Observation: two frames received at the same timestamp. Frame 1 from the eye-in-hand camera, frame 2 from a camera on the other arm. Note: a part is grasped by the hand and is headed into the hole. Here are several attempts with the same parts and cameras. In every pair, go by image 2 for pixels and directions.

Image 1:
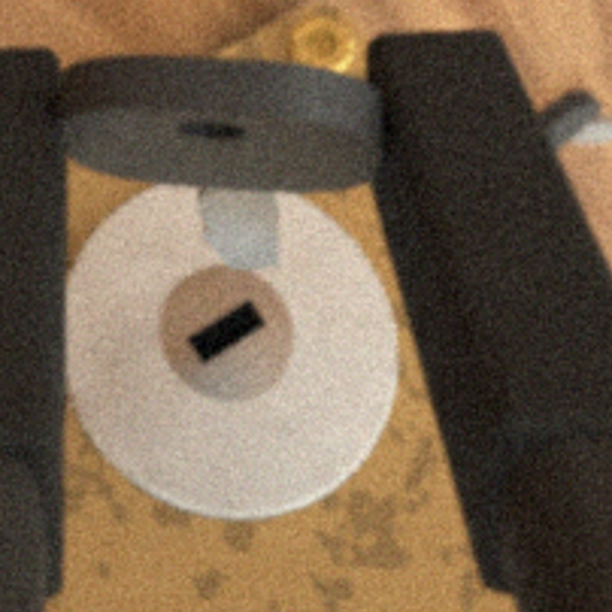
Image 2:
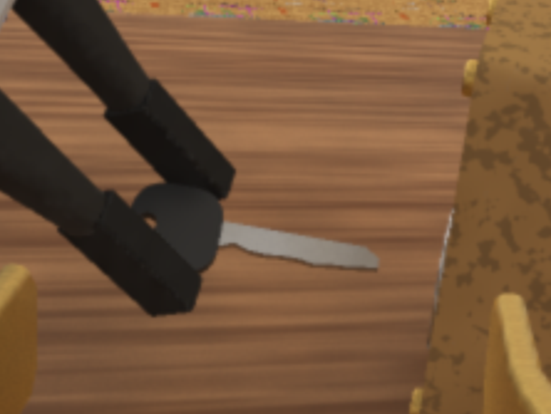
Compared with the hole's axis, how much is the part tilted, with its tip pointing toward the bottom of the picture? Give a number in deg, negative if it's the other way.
-1
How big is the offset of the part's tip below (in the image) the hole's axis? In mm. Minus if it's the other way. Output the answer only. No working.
0.6
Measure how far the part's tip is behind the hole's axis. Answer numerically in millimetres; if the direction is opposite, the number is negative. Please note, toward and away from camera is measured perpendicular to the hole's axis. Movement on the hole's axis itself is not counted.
1.9
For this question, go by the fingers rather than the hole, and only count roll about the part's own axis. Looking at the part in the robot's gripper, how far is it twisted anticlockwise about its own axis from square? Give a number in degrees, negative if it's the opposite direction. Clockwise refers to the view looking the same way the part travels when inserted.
-7
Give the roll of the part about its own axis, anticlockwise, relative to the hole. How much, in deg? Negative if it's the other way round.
-37

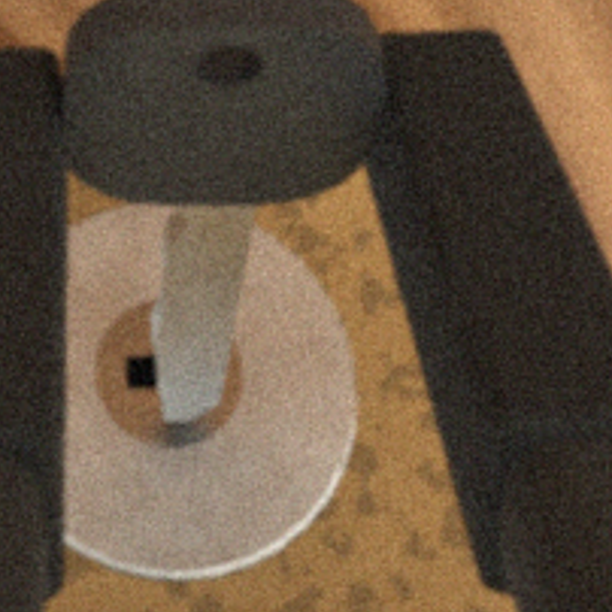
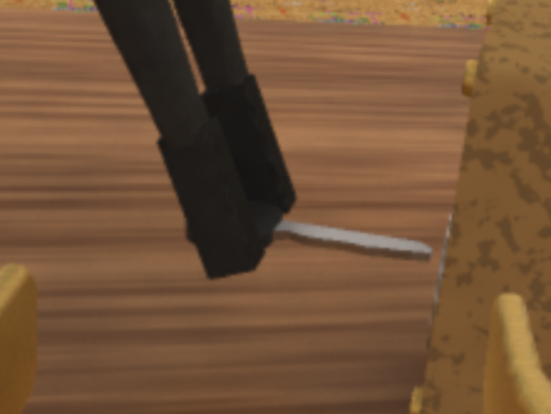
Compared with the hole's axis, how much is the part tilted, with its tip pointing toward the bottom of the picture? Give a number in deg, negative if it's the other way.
-2
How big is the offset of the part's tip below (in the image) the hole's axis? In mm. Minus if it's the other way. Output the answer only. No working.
-3.7
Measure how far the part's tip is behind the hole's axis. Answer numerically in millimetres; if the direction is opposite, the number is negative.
-1.6
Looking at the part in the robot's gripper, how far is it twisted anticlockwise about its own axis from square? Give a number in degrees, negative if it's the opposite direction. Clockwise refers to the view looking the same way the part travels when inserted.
0
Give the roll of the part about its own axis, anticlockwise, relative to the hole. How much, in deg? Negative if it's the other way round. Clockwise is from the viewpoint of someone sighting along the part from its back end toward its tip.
0

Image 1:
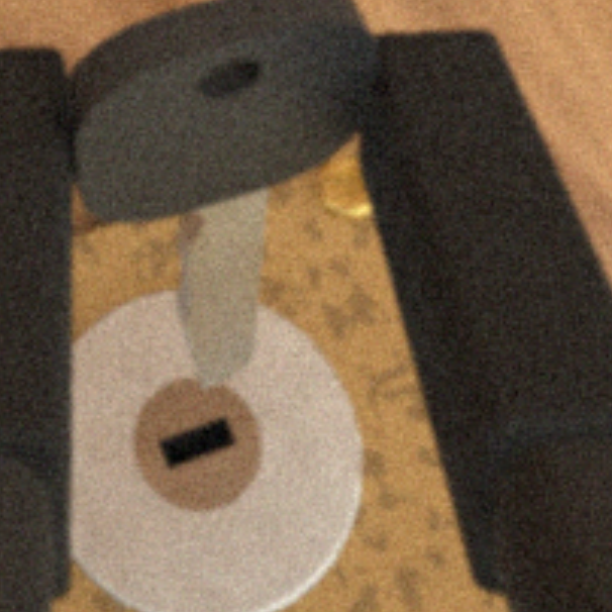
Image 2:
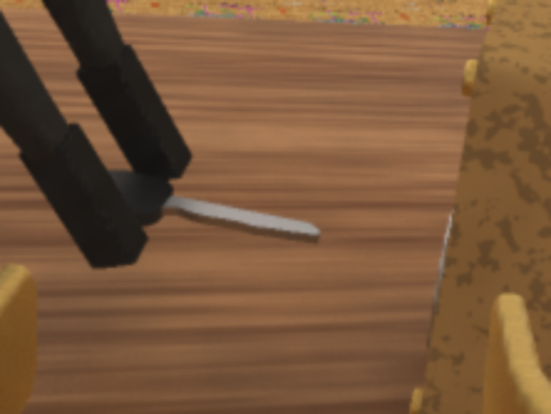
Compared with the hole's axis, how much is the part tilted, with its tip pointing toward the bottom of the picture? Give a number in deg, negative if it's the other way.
0
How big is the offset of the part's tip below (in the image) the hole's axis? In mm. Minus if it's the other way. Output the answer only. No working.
-3.0
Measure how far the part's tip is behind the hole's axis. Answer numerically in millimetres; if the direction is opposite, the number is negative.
-1.5
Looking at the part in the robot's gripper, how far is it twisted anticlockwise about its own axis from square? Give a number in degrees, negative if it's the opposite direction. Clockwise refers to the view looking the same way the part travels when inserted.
16
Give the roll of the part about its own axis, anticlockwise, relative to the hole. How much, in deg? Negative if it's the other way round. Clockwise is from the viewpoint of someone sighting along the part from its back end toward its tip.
-2

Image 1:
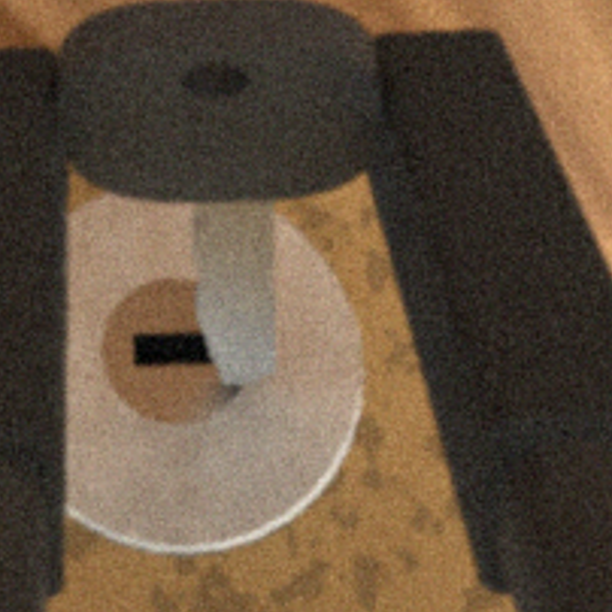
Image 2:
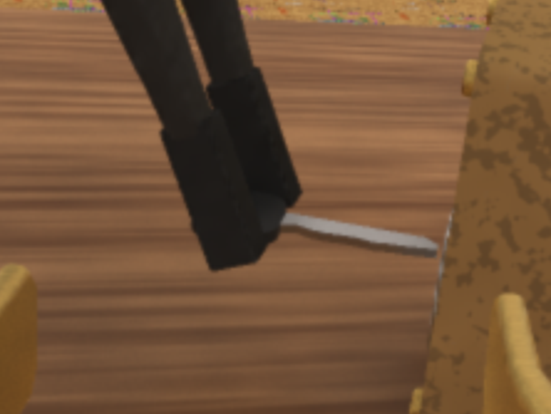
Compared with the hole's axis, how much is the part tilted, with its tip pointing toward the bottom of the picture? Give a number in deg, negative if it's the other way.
-1
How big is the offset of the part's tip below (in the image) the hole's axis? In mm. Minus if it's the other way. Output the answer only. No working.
-4.7
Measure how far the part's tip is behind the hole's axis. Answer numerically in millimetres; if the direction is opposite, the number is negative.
3.0
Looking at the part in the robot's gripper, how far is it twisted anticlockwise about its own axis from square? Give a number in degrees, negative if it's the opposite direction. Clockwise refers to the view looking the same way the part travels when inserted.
-2
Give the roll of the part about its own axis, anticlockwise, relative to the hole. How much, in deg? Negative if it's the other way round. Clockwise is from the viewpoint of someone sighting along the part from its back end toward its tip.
-2

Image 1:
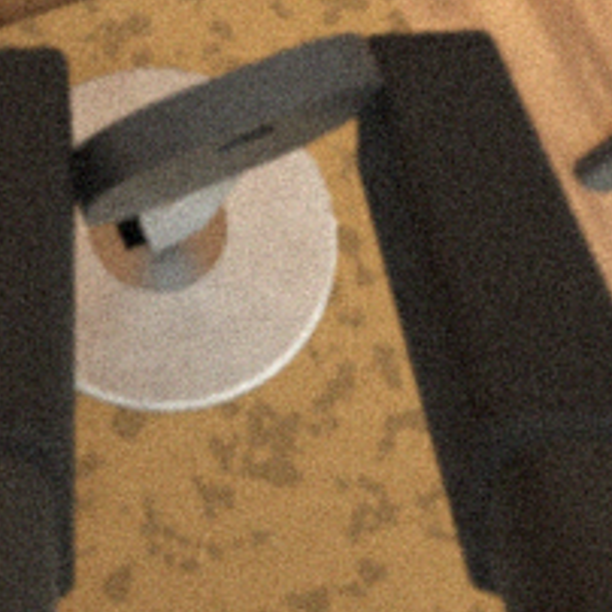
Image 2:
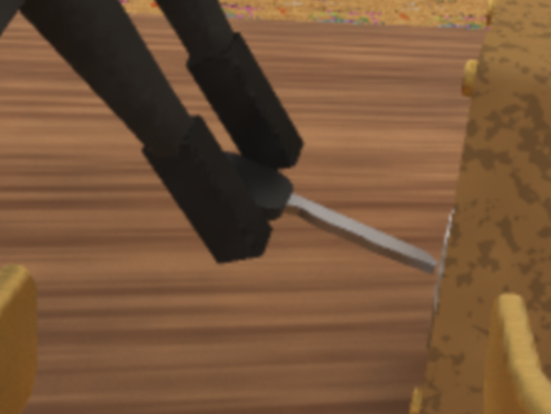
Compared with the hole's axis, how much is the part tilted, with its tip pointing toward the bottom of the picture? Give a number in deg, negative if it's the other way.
13
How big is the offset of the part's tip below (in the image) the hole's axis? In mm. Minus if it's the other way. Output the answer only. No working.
-1.2
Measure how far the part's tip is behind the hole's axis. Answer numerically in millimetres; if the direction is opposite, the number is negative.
-1.3
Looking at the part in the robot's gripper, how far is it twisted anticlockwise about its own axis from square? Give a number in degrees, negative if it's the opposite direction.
20
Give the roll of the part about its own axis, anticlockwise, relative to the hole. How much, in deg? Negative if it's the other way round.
1

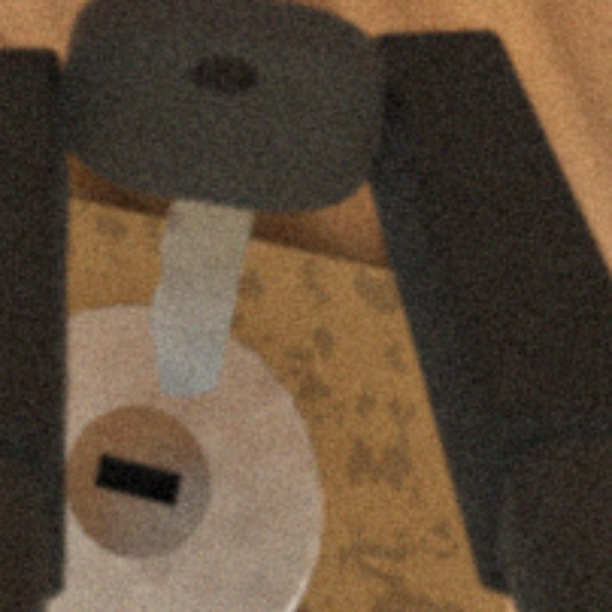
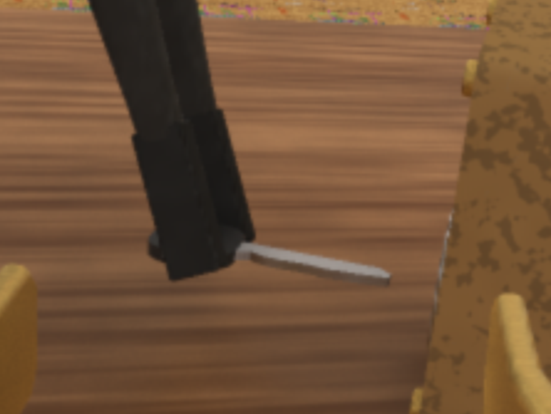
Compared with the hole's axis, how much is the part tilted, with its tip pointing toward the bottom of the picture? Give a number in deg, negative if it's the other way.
0
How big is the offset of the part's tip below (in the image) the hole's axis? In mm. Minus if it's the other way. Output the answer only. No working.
3.3
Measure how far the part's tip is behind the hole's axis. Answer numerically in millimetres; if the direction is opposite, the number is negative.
4.2
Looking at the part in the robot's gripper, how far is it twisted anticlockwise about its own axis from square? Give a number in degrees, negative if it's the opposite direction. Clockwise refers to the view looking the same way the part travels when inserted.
-10
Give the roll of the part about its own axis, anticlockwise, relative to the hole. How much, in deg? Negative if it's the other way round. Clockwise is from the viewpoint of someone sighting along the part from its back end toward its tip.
5
